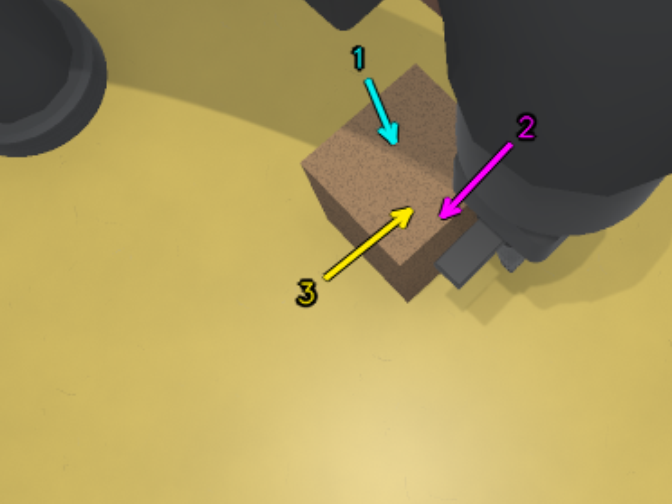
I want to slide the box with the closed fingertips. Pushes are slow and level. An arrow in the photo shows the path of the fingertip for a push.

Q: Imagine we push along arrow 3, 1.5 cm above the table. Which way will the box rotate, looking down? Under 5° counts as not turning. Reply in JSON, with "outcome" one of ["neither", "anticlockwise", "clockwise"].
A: {"outcome": "neither"}
